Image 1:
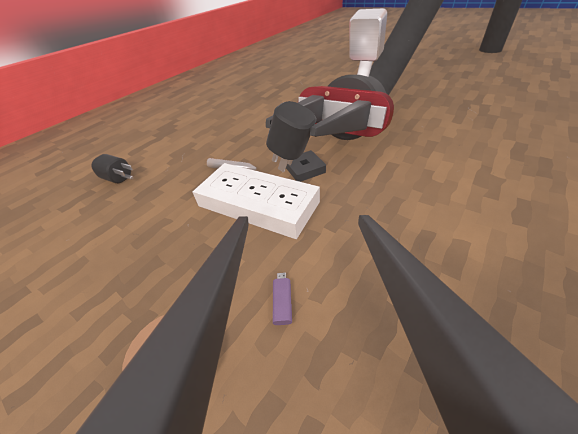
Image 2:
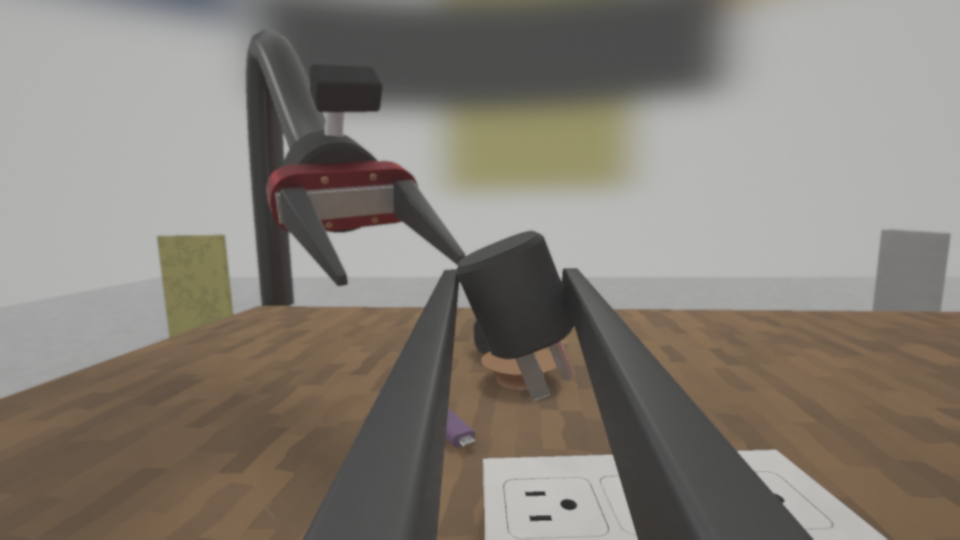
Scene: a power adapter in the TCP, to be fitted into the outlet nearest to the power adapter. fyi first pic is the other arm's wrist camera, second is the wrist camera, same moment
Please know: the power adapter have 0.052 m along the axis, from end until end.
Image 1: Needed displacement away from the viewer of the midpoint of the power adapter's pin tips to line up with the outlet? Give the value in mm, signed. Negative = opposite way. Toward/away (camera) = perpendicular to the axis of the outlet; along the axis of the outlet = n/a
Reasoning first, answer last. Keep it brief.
Image 1: tip at (279, 164), outlet at (287, 197)
Image 2: tip at (552, 383), outlet at (552, 504)
Let g be the gap along the axis, d the offset away from image 1's camera, and s the offset to the right in image 1
s ≈ -3.3 mm
In image 1 it looks 30.5 mm out along the axis: 0.76 g + 0.65 d + 0.01 s = 30.5
In image 2 it looks 37.8 mm out along the axis: 0.8 g - 0.44 d - 0.4 s = 37.8
Solving: g = 43.5 mm, d = -3.9 mm
Final answer: 3.9
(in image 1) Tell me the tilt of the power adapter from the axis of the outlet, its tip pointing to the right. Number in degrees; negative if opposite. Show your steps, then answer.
Tip at (279, 164)
50 mm back along its center line: (295, 115)
If it were straight, that would be at (272, 109)
The difference has a component of 21.7 px to the right
At about 1.31 px/mm, that's 21.7 / 1.31 = 16.6 mm
Its back end leans asin(16.6 / 50) = 19° that way, so its tip points to the left
Final answer: -19
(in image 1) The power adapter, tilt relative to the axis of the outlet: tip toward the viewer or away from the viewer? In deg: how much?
10 degrees away
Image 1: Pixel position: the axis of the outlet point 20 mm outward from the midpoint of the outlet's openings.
(285, 181)
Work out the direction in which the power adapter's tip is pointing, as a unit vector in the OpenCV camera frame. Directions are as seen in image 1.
[-0.26, 0.59, 0.77]
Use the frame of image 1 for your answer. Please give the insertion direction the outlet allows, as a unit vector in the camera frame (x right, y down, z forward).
[0.09, 0.71, 0.70]
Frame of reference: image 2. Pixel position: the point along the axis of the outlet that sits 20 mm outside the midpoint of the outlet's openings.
(552, 452)
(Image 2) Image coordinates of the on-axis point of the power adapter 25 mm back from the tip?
(526, 320)
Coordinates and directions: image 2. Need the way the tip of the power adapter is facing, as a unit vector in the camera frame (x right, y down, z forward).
[0.38, 0.91, 0.18]
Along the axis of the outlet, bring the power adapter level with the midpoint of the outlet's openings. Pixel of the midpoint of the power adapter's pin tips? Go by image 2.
(552, 495)
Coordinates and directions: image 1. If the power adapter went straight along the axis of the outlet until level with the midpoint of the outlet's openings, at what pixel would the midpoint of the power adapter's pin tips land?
(284, 200)
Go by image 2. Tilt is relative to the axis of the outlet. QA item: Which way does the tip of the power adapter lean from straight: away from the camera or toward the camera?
The tip leans 7° away from the camera.
